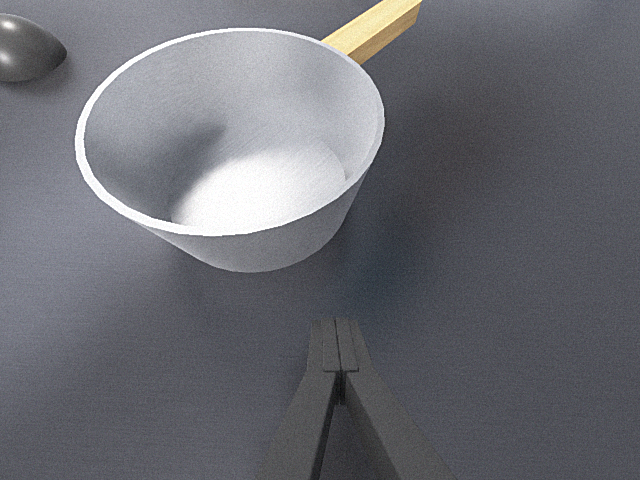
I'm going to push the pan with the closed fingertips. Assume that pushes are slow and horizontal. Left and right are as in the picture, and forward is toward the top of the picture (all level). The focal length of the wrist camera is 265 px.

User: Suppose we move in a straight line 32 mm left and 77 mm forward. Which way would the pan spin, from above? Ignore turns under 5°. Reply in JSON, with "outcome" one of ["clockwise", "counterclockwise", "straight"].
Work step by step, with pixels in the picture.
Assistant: The push goes from [334, 332] to [276, 195].
In the picture, it goes mostly up.
The center of mass is at [259, 157]. Projected to the push's height, it's at [258, 153].
The push's line passes through the center of mass.
Pushing up, through the center of mass, slides it with almost no turn.
Answer: {"outcome": "straight"}

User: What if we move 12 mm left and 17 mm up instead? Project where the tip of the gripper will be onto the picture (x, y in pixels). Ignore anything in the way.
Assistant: [307, 325]

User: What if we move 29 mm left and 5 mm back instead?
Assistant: [271, 344]

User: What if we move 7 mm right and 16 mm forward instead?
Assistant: [347, 297]

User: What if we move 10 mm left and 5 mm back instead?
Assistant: [312, 344]

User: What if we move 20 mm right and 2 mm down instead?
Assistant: [376, 333]

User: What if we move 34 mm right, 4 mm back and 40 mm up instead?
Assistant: [451, 329]

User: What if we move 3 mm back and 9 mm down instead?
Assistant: [333, 342]

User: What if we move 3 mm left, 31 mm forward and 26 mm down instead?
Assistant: [325, 284]
